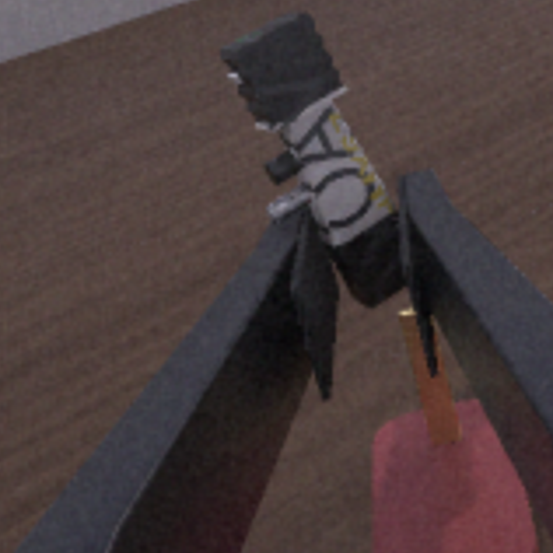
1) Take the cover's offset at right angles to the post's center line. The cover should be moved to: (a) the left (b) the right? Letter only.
b
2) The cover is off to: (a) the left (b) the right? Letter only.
a
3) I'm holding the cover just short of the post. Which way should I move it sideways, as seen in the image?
Right.
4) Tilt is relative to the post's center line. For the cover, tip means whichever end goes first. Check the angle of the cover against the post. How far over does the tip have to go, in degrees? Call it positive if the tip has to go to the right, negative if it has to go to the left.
-11°
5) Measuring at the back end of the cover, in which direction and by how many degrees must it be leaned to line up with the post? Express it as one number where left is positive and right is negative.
-11°
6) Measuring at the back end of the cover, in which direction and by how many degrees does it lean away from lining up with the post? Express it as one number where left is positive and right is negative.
+11°
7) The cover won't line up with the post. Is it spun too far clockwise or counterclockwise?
It's spun 27° too far counterclockwise.
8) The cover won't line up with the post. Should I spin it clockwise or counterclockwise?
Spin it 27° clockwise.
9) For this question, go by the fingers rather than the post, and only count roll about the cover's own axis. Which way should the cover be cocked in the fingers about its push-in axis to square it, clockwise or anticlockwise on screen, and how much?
clockwise, 27°
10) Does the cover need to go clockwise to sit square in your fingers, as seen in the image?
Yes
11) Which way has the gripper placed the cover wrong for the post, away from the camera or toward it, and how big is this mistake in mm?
Away from the camera, 3.0 mm.
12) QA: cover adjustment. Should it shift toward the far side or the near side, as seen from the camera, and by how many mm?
Near side, 3.0 mm
